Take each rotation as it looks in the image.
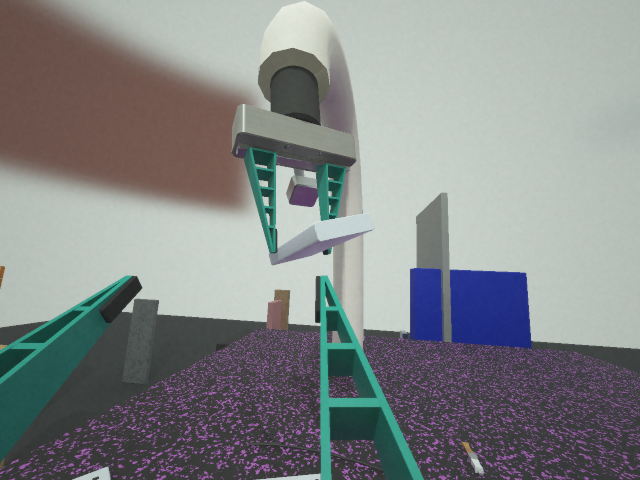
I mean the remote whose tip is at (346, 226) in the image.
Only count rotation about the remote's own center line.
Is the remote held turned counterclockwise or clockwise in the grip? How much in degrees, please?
14° counterclockwise
